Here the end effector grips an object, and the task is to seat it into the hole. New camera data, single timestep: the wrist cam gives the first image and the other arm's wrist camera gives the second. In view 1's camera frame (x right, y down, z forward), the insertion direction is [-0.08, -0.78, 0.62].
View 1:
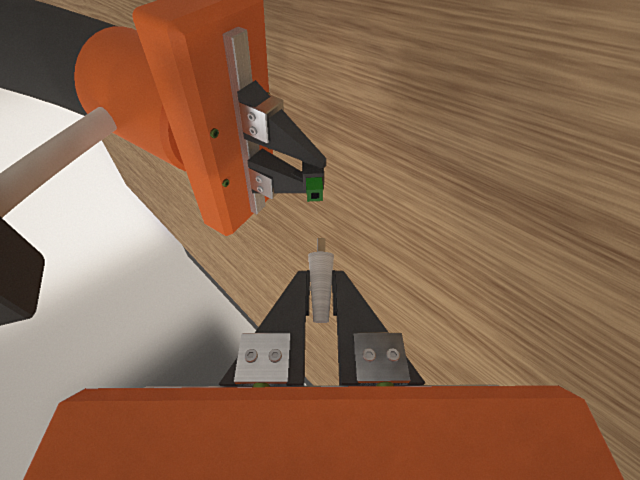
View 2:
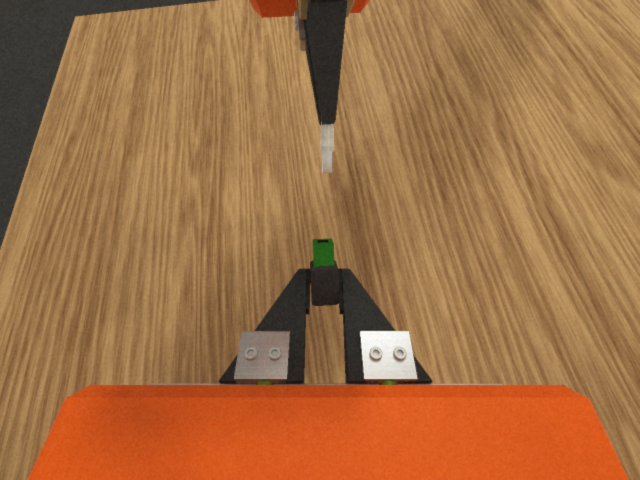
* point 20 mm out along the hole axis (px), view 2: (321, 191)
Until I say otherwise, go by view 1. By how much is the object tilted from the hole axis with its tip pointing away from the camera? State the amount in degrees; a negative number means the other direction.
-1
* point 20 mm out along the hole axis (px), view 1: (318, 225)
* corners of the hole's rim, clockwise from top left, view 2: (317, 240), (327, 239), (328, 242), (317, 242)
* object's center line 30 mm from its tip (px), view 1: (321, 299)
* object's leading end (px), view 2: (327, 172)
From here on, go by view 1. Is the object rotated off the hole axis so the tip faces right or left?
right
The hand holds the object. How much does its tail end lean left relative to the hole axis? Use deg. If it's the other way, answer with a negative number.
5
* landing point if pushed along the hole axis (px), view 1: (316, 199)
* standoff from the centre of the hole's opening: 27.0 mm
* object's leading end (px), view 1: (321, 240)
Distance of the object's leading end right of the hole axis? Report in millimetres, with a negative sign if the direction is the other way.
0.7
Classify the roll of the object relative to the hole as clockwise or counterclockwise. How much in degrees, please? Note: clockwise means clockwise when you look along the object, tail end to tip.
Unclear from this view: probably between 21° clockwise and 11° counterclockwise. A closer look or another angle would help.
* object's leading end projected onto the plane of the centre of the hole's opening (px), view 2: (329, 240)
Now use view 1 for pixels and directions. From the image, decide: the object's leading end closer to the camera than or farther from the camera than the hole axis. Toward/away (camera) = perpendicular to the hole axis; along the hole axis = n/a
farther
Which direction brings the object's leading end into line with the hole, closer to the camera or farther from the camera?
closer
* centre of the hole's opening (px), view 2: (322, 241)
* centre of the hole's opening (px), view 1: (315, 195)
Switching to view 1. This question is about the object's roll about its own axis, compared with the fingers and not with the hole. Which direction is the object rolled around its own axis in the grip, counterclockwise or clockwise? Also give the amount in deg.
Can't tell exactly from this view: somewhere between 22° clockwise and 10° counterclockwise. I'd look again from closer, or from another side.
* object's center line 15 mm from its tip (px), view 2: (327, 131)
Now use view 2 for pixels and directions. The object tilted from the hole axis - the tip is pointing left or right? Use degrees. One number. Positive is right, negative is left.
-2
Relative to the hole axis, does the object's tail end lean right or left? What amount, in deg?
right, 2°
